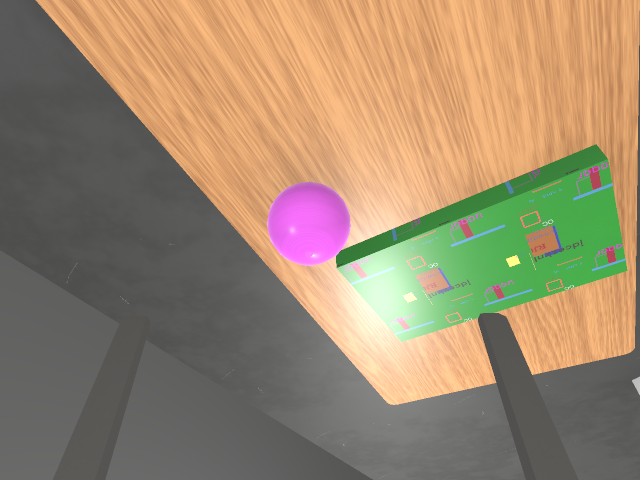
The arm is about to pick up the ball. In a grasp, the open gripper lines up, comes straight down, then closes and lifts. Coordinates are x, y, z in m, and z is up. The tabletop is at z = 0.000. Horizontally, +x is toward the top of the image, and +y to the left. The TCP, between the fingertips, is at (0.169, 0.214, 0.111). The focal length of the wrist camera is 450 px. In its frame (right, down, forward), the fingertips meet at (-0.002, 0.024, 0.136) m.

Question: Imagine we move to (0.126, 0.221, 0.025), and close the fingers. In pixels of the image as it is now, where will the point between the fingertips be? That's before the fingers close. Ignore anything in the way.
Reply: (299, 226)

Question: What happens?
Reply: It's held firmly, and lifts cleanly.

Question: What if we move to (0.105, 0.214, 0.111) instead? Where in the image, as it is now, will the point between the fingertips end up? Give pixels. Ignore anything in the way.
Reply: (316, 410)

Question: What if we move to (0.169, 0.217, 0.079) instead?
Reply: (305, 243)

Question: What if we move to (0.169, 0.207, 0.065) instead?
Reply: (332, 215)

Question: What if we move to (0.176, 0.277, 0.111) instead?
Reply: (95, 306)

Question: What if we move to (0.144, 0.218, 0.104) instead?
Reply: (302, 342)

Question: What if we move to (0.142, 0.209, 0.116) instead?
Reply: (328, 378)

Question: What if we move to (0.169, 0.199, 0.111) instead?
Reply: (364, 317)

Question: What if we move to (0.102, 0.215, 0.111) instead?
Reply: (312, 413)
